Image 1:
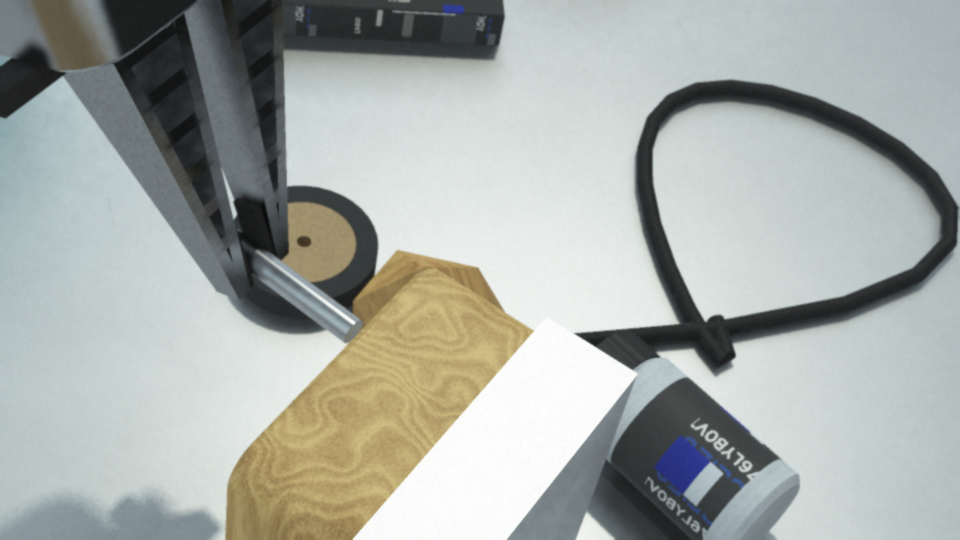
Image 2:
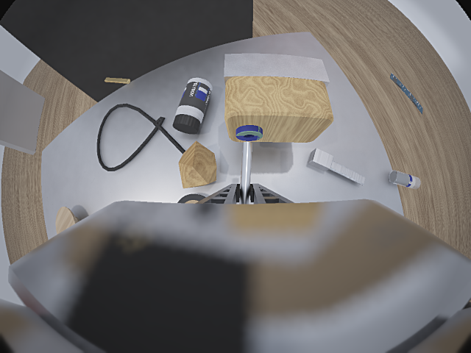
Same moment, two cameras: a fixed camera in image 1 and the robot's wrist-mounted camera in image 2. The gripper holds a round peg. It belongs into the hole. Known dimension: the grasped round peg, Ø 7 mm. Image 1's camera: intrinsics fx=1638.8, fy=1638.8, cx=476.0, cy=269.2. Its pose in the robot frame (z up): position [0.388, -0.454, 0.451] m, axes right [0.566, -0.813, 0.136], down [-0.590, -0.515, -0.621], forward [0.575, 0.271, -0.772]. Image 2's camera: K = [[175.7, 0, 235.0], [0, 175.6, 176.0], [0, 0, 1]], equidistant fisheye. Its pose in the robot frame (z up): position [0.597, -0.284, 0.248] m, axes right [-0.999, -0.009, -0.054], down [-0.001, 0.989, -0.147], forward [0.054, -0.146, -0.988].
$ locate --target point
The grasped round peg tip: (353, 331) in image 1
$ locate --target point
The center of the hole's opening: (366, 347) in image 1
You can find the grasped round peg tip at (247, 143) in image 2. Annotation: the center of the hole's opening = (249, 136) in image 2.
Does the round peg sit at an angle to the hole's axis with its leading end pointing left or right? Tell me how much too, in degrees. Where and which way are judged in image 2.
right, 4°
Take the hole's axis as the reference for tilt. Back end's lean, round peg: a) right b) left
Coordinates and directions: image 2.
b
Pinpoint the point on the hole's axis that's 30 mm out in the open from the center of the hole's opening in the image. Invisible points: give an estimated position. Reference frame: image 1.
(271, 285)
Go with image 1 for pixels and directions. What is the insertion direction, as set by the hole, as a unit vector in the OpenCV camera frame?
[0.82, 0.51, -0.27]
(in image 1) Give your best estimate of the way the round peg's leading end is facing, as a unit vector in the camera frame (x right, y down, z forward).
[0.78, 0.55, -0.29]
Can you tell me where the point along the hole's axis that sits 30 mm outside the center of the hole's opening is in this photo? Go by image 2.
(250, 176)
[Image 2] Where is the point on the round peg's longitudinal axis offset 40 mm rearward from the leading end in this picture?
(244, 197)
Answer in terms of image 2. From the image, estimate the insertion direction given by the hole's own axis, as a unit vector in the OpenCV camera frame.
[0.00, -0.99, 0.15]
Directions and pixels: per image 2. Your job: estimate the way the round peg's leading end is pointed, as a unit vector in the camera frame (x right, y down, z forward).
[0.06, -0.99, 0.15]
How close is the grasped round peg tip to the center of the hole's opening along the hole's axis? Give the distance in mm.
5.4 mm
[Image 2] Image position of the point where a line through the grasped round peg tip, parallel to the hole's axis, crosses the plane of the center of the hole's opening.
(247, 136)
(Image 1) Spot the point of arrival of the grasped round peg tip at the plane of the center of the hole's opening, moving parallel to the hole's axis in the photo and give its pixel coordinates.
(370, 343)
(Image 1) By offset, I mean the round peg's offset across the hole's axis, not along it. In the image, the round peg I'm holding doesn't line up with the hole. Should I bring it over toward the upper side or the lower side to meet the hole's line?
lower
